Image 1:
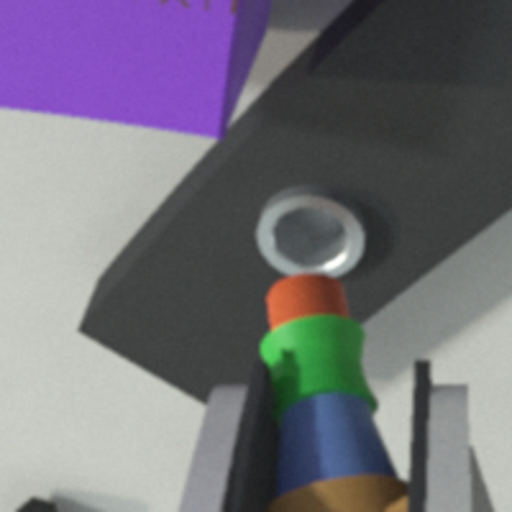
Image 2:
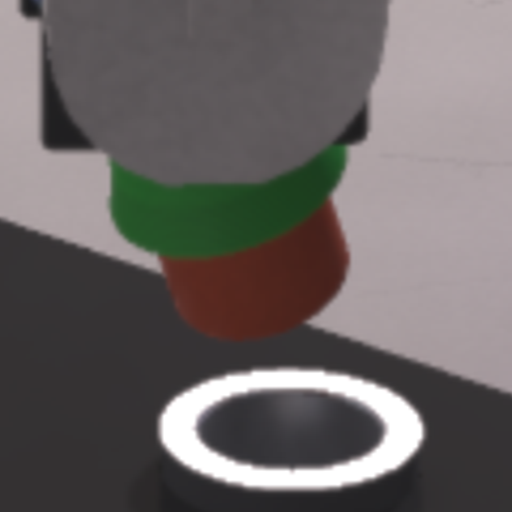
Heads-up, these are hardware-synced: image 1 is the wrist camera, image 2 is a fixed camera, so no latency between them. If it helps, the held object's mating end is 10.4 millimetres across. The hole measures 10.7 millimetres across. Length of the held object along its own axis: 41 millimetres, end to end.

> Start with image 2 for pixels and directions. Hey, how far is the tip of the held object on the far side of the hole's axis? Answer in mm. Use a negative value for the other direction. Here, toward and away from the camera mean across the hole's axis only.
-0.5
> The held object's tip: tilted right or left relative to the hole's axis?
Right
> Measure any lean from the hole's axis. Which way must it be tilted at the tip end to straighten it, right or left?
left
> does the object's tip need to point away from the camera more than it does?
no
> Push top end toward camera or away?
away
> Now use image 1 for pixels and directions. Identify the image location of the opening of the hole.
(310, 239)
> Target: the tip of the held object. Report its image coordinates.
(305, 293)
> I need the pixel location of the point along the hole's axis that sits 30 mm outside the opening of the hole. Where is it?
(281, 396)
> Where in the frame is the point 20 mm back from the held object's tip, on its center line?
(327, 426)
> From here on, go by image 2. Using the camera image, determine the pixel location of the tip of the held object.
(263, 283)
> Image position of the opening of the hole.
(290, 427)
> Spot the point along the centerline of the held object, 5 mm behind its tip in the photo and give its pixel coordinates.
(241, 217)
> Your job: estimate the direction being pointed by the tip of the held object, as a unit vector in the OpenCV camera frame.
[0.34, 0.74, 0.59]
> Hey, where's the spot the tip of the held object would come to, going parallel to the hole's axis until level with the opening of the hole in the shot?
(261, 431)
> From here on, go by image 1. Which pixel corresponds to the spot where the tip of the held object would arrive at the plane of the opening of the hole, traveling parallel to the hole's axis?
(313, 248)
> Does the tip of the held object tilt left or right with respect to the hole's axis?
Left
